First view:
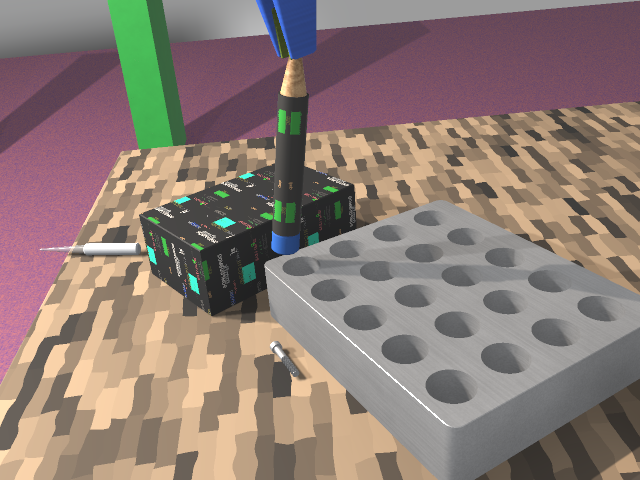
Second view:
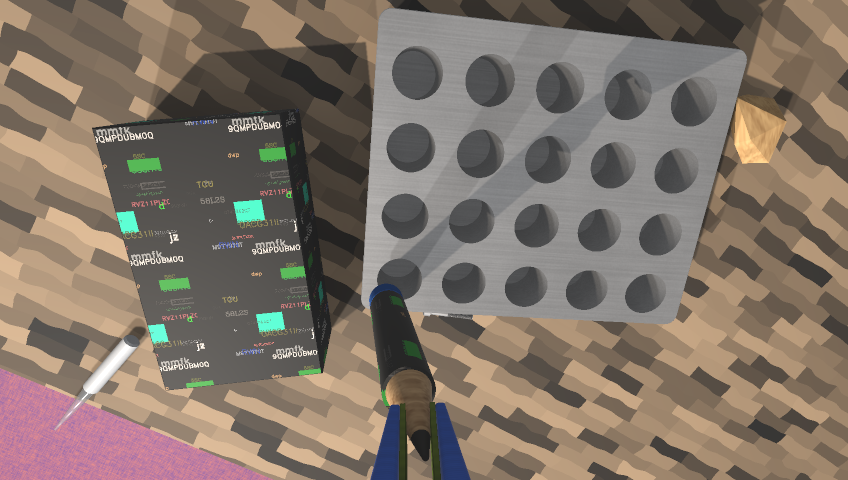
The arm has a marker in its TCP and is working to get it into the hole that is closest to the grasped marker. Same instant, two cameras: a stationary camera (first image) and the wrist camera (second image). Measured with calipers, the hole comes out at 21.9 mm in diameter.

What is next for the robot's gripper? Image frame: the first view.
Swing the marker's back end 8° left, pivoting on its leading end. Shift the marker 8.2 mm right and 3.0 mm to the near side. Then push it straight in.
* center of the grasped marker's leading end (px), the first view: [285, 249]
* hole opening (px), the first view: [301, 266]
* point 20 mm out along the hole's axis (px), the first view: [298, 235]
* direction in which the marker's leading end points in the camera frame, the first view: [-0.07, 0.89, 0.45]
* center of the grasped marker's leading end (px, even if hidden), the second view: [385, 299]
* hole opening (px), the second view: [399, 279]
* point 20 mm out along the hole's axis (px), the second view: [401, 296]
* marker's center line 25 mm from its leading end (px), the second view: [390, 316]
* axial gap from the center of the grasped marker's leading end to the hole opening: 10.3 mm
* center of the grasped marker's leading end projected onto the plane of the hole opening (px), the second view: [385, 290]
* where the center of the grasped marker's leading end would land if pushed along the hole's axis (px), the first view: [286, 265]
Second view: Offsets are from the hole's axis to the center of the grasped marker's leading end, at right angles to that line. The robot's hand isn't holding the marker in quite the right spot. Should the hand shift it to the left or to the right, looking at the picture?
It should shift it to the right.
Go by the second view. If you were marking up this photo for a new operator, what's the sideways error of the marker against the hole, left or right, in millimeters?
Left, 7.1 mm
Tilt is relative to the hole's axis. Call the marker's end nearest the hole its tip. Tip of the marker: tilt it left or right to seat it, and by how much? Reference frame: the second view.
Right by 4°
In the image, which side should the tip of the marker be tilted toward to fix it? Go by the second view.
Right
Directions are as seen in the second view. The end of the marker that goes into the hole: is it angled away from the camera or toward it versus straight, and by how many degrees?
Away from the camera, 7°
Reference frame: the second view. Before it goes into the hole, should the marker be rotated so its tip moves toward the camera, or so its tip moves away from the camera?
It should be rotated so its tip moves toward the camera.
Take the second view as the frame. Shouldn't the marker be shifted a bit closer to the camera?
Yes
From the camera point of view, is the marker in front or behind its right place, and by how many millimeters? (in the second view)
Behind, 5.1 mm
